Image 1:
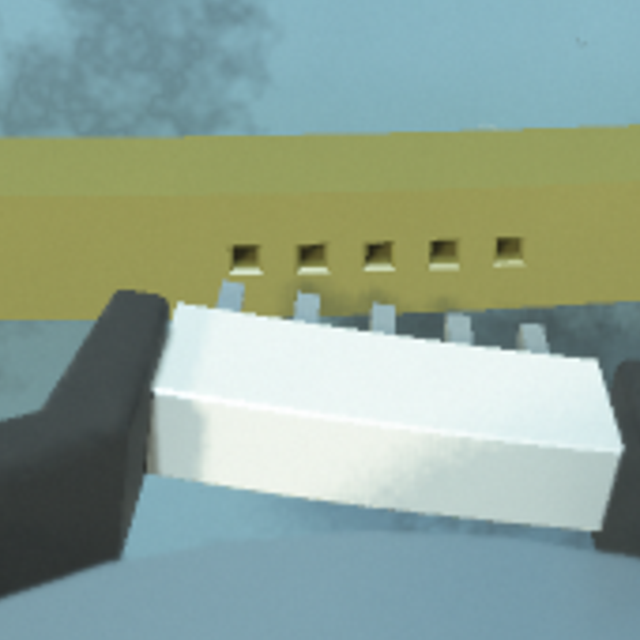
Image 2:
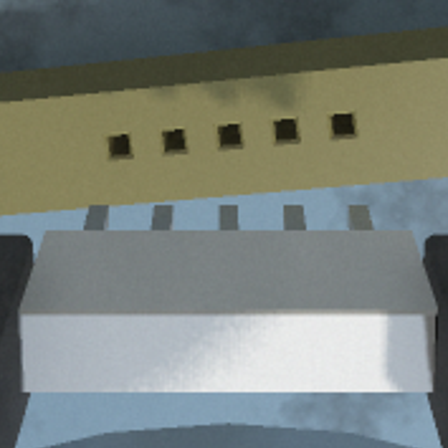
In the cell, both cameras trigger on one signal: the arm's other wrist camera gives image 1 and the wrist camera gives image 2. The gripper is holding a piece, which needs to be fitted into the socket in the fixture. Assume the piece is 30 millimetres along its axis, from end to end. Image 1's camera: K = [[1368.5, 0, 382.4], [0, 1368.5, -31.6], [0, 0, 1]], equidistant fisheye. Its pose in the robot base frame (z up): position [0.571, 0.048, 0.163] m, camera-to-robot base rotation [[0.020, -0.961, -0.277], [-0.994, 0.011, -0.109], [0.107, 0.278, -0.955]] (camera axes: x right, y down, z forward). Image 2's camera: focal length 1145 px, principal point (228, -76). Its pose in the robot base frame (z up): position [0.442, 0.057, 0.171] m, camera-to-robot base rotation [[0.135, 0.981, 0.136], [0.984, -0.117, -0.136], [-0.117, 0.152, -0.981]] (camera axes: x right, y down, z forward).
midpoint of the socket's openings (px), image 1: (379, 256)
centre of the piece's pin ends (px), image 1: (382, 314)
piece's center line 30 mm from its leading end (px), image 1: (382, 466)
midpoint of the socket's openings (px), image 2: (228, 136)
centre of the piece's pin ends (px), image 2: (228, 213)
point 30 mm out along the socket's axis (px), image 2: (198, 223)
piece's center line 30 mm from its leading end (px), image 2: (228, 352)
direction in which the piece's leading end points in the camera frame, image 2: [0.00, -0.21, 0.98]
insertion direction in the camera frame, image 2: [0.12, -0.15, 0.98]
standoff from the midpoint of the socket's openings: 20 mm
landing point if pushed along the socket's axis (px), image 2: (244, 158)
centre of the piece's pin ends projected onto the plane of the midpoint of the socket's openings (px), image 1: (364, 231)
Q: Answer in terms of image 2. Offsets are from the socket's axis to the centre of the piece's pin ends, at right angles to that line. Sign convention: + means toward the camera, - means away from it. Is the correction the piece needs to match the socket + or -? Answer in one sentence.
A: The correction is +.
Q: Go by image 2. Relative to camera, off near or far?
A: Far
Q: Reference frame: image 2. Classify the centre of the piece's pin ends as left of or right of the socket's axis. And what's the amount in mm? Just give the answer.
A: right, 3 mm
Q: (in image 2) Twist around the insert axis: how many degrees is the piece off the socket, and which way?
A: 8°, clockwise
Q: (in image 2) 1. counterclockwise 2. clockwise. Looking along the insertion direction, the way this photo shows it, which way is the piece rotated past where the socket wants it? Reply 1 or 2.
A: 2
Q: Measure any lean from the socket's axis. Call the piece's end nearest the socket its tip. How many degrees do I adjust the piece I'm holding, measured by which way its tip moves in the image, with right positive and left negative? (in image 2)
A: 7°
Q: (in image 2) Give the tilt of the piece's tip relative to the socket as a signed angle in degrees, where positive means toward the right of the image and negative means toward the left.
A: -7°
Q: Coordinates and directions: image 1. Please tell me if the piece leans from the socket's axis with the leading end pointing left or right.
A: right
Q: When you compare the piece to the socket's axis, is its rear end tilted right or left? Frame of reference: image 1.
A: left
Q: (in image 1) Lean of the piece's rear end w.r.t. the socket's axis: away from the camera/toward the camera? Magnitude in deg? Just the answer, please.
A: toward, 5°
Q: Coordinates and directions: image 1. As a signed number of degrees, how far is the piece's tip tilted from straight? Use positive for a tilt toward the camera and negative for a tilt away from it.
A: -5°
